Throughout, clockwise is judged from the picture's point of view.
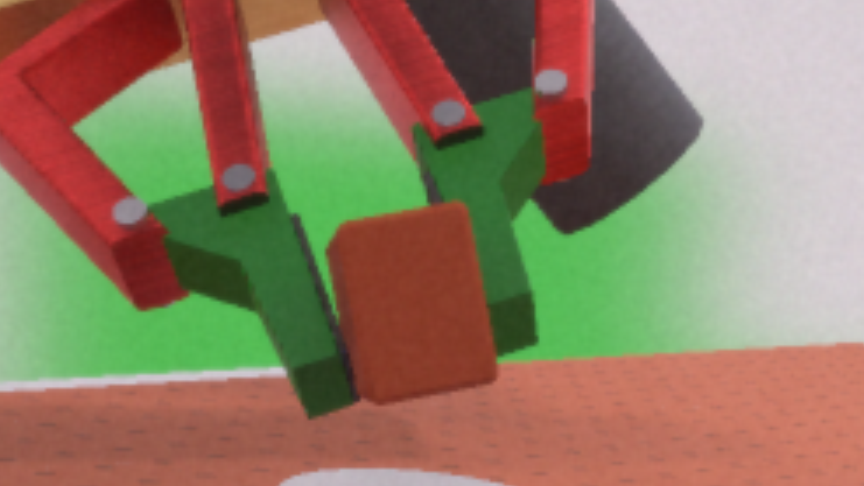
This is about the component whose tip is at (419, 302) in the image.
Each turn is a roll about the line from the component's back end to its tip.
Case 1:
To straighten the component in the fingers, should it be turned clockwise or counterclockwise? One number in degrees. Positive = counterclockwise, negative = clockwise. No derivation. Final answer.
7
